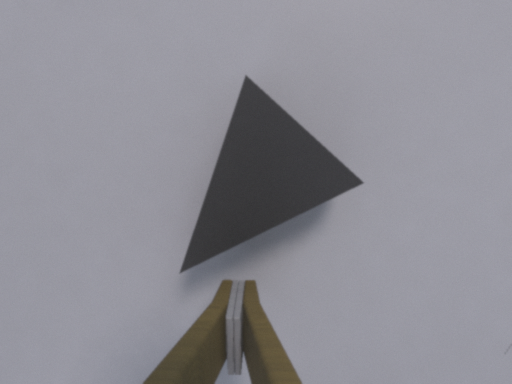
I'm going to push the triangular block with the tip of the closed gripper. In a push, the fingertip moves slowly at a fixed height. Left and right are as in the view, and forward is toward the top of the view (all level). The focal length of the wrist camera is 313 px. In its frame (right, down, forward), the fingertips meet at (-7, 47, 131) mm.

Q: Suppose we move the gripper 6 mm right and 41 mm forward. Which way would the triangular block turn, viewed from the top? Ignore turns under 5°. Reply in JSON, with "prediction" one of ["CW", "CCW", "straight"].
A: {"prediction": "CW"}
